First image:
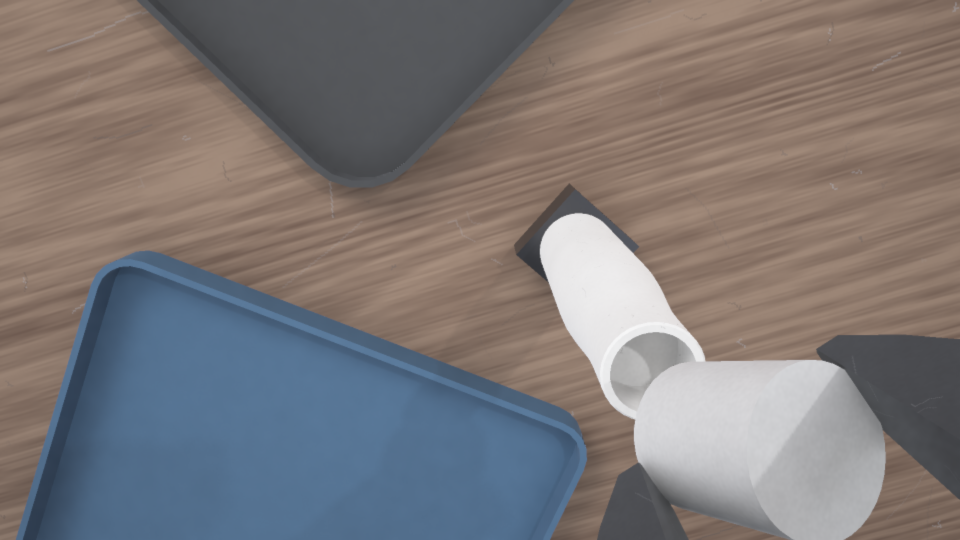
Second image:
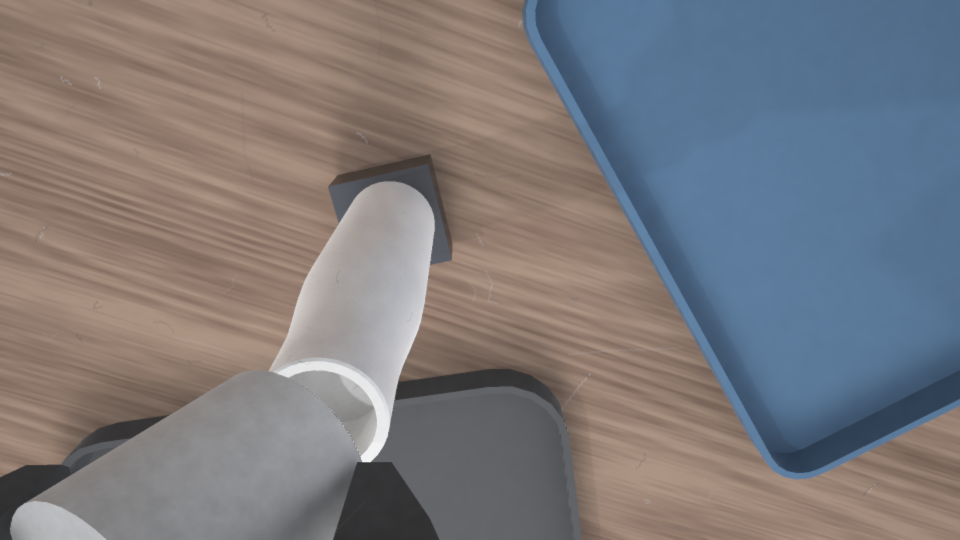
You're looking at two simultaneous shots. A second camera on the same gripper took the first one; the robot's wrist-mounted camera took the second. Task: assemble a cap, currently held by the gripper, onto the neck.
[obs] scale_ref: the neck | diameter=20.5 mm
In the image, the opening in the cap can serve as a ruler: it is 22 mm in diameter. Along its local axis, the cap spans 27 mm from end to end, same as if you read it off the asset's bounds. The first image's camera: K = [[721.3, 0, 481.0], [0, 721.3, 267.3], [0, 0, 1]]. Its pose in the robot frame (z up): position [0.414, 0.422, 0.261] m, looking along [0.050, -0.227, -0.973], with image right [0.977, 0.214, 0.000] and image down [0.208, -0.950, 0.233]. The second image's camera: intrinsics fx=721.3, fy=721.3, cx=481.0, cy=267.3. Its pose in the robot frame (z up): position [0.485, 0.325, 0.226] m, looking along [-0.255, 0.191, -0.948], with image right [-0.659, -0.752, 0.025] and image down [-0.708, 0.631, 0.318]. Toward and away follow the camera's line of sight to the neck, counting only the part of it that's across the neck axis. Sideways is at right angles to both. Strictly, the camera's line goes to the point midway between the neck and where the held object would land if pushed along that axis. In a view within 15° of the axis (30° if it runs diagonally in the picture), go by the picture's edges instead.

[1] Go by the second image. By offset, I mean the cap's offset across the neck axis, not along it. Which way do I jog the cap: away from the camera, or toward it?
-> away
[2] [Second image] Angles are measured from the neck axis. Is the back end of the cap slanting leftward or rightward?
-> It slants leftward.
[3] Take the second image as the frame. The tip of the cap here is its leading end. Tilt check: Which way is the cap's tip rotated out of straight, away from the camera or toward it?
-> The tip is rotated 16° toward the camera.
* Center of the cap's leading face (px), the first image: (695, 434)
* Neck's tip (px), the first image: (653, 373)
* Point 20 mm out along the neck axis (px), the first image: (681, 418)
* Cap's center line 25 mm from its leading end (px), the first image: (810, 449)
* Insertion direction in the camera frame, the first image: [0.00, -0.23, 0.97]
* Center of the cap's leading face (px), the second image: (289, 458)
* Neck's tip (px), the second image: (320, 420)
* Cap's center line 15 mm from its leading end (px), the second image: (192, 536)
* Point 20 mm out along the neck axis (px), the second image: (290, 505)
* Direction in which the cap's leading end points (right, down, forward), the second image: [0.47, -0.33, 0.81]
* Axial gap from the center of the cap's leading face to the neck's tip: 18 mm
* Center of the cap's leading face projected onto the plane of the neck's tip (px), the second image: (317, 390)
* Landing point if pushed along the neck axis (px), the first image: (668, 392)
